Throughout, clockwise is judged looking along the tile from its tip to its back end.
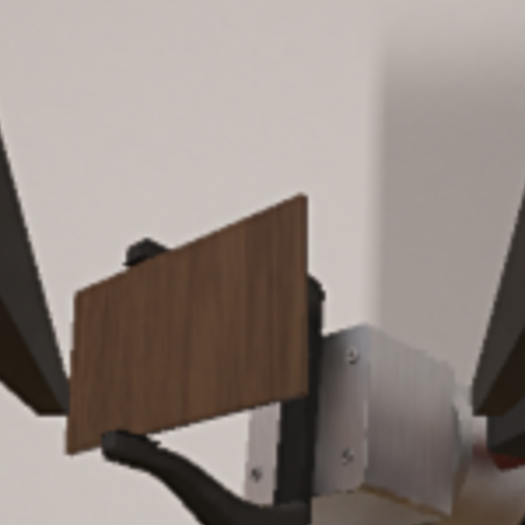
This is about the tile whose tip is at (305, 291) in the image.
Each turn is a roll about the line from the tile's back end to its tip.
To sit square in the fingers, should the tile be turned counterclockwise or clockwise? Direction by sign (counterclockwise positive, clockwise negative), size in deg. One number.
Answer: -5
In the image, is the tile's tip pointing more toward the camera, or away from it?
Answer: Toward
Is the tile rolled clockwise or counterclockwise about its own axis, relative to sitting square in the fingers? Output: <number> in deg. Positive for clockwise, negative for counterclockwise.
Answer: -5
